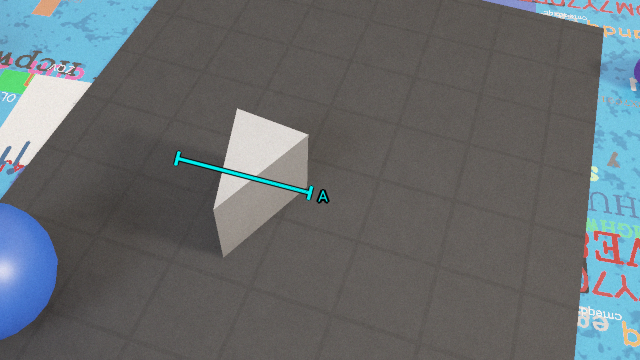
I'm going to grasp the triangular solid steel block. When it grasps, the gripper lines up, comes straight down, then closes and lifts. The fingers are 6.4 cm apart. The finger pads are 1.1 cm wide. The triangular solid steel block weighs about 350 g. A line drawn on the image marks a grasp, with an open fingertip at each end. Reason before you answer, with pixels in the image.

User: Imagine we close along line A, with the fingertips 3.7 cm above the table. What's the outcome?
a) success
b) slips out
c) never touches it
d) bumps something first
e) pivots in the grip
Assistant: Open fingertips: (177, 158) and (309, 192)
Way in: clear.
The fingers overlap it by 0.5 cm from their tips.
Width at the pads: 2.0 cm
Once gripped, the pads press on it about 20° from head-on.
Weight: about 350 g
Center of mass: (256, 176), 1.2 cm horizontally from the middle of where it's gripped
The pads can hold that.
Answer: a
